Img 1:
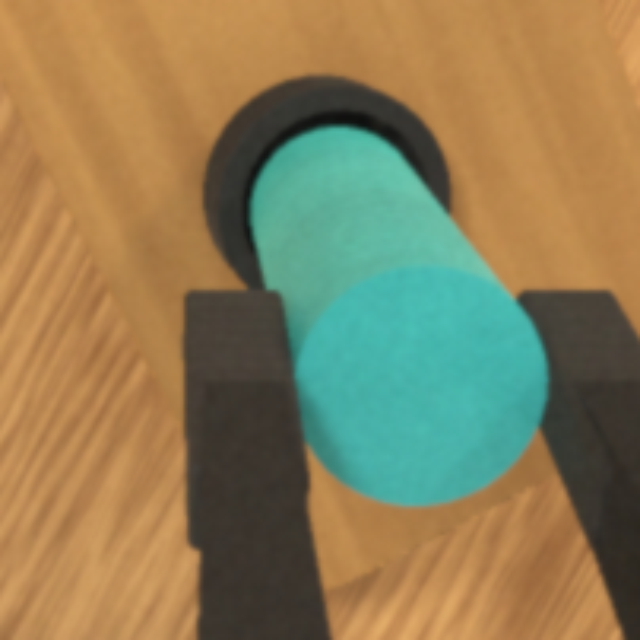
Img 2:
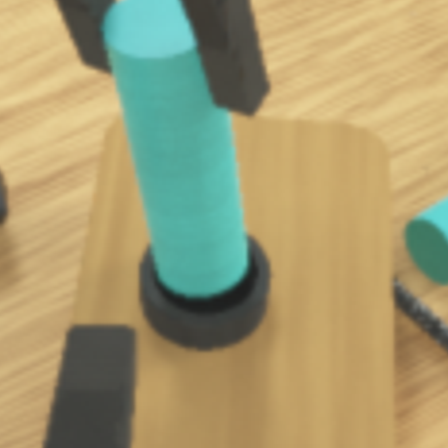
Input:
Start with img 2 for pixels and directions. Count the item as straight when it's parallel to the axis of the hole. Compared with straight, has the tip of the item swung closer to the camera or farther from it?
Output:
closer
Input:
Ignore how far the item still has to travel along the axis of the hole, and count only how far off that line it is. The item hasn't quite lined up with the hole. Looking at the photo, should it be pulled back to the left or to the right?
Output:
It should be pulled back to the right.
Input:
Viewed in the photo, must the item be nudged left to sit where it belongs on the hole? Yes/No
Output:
No
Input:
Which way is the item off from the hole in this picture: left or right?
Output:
left
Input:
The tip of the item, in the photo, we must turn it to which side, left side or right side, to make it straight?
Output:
left
